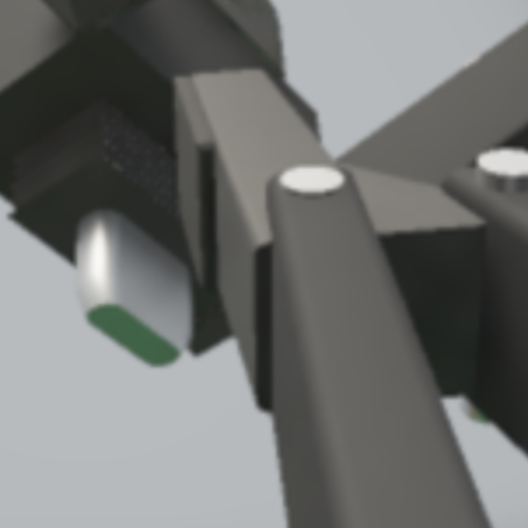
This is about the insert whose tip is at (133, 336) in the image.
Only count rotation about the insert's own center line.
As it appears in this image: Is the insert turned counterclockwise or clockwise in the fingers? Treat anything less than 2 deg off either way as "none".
counterclockwise
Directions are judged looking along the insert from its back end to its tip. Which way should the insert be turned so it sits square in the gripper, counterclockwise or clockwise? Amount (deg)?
counterclockwise, 27 deg
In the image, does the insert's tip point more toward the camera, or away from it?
toward
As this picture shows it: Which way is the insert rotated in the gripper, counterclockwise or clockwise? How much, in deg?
counterclockwise, 27 deg
